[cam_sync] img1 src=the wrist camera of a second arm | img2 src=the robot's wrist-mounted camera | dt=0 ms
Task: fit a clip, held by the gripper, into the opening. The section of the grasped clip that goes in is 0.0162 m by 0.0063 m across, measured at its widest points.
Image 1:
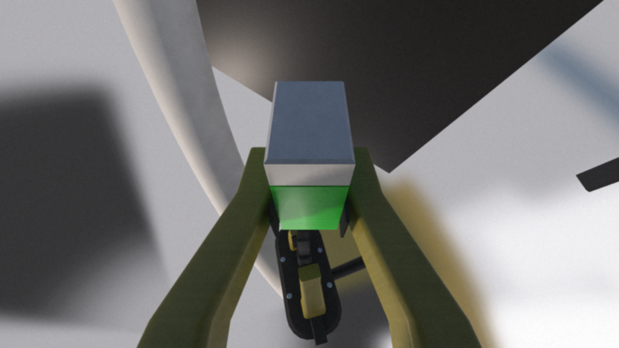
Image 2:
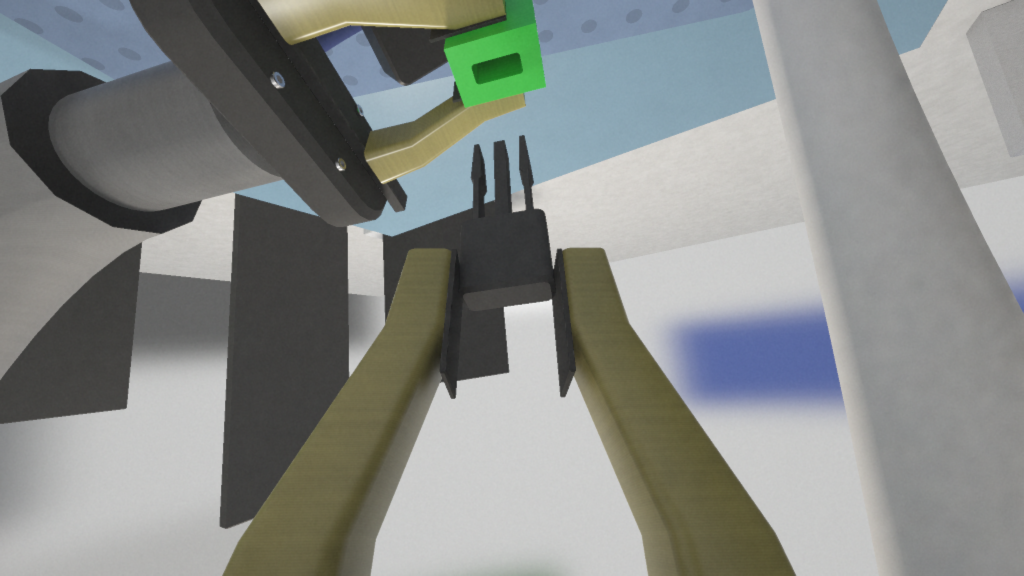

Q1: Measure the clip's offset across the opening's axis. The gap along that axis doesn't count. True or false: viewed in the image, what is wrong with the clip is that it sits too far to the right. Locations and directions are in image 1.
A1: False

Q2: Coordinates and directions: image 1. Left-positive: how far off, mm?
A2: 4 mm

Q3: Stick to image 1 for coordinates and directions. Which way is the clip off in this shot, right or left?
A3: It's off to the left.
